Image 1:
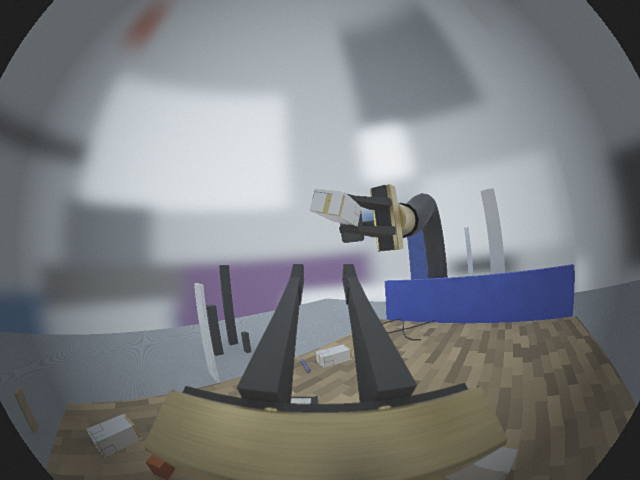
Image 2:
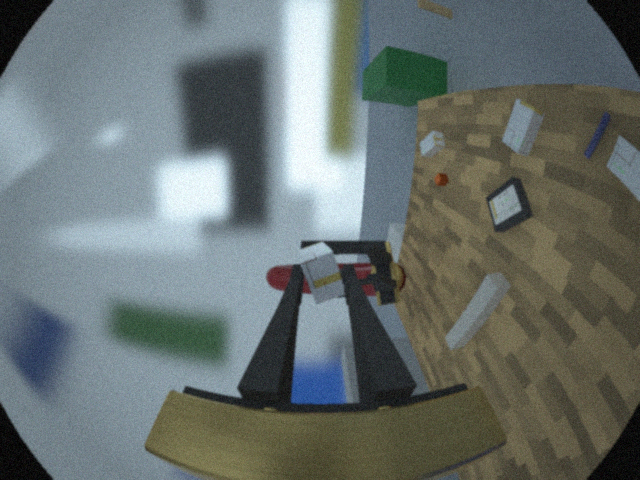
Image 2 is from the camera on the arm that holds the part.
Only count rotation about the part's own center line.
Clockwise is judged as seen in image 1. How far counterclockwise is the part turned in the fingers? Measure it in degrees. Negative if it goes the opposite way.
-18.9
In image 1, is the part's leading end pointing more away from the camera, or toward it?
toward
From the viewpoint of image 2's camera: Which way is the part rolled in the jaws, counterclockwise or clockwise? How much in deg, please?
18.9° counterclockwise
